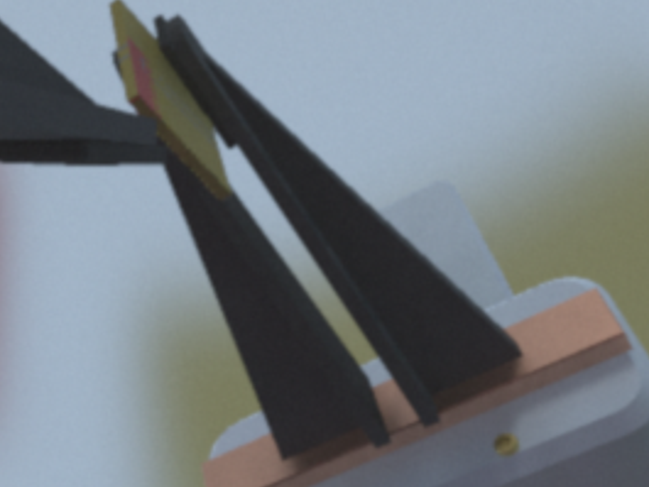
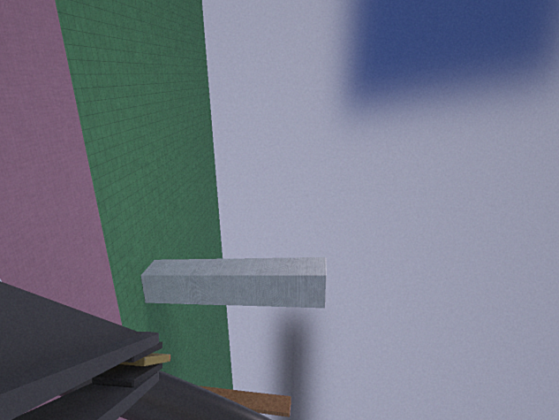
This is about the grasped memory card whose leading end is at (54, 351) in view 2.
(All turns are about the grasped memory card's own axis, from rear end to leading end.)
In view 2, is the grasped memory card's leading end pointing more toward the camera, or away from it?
Away

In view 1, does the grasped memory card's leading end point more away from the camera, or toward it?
Toward

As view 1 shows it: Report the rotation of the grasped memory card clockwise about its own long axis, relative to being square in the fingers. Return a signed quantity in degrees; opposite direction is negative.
-7

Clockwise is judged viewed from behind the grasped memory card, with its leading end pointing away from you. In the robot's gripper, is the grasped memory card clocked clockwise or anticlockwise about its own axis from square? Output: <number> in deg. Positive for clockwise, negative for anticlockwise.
+7
